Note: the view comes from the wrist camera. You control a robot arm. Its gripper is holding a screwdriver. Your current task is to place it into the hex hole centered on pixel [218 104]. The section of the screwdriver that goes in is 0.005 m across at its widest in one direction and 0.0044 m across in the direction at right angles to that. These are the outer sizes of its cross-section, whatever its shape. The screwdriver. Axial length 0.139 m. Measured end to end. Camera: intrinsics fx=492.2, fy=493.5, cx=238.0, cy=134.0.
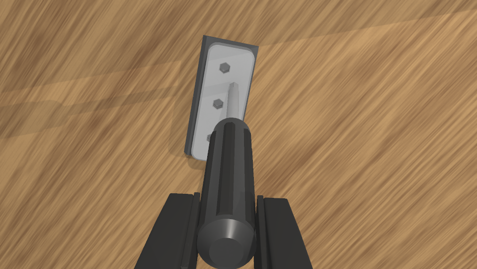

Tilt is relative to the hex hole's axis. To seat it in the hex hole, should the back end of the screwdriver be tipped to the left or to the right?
right

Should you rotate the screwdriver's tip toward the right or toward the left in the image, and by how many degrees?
Toward the left, 3°

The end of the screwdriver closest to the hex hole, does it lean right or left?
It leans right.

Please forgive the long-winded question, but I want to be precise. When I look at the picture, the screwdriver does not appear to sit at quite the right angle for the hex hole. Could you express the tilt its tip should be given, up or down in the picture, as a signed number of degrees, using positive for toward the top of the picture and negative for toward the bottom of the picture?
-2°

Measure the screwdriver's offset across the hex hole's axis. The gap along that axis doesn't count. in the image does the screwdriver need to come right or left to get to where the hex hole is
left

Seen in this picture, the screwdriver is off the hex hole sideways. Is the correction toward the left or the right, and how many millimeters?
Toward the left, 7.9 mm

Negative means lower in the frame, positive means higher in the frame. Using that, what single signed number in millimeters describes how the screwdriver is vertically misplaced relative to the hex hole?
+9.3 mm
